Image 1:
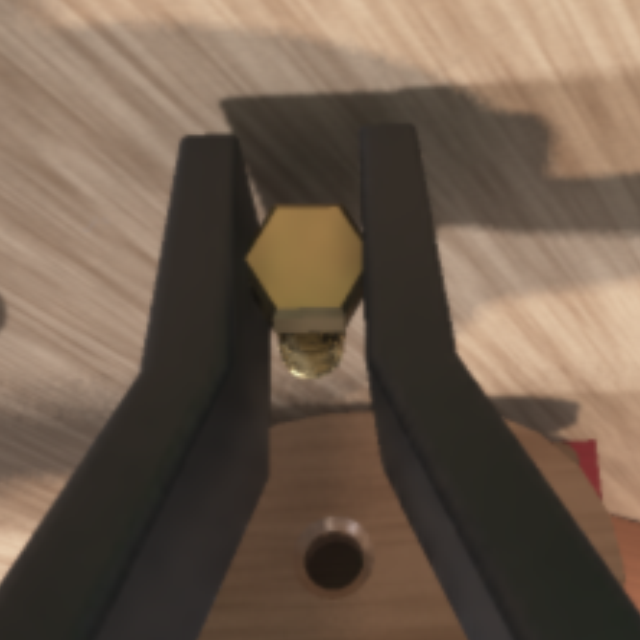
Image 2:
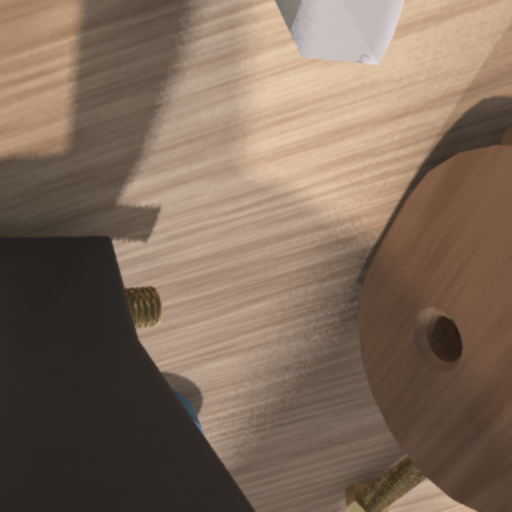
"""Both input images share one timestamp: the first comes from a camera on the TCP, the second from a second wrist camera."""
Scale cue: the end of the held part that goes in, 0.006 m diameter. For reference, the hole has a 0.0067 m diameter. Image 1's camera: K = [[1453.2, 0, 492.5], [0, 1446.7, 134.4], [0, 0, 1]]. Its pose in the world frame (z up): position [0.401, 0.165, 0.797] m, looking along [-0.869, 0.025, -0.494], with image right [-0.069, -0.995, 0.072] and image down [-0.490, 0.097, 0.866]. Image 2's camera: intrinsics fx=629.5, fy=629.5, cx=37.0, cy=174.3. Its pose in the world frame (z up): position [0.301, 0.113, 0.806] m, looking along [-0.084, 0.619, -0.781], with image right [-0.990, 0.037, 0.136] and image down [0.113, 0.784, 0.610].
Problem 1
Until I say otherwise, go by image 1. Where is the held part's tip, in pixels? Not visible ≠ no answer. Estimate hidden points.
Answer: [312, 348]

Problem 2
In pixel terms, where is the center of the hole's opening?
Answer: [333, 557]

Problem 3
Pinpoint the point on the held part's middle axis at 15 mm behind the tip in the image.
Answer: [309, 293]

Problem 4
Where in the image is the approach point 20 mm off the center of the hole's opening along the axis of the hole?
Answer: [324, 508]

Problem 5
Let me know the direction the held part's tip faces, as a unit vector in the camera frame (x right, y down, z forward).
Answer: [-0.10, 0.43, 0.90]

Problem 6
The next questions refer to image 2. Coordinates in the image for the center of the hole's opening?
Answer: [436, 339]

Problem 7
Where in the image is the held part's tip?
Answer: [154, 305]

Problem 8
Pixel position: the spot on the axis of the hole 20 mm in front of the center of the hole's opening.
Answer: [311, 347]

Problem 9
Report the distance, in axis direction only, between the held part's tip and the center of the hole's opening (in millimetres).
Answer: 41 mm

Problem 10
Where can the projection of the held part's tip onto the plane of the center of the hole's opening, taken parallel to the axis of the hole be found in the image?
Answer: [400, 292]

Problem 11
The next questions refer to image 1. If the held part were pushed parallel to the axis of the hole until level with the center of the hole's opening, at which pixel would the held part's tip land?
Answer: [331, 478]

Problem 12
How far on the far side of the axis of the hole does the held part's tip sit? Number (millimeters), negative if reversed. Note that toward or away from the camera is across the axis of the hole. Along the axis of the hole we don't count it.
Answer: 9

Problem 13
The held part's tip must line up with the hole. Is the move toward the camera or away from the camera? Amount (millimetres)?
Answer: toward, 9 mm

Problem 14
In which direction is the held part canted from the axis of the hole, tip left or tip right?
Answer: left

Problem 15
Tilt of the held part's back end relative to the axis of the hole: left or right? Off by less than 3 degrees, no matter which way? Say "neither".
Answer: neither

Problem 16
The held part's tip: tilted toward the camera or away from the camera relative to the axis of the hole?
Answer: away

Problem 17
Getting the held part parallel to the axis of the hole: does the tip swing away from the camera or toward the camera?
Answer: toward
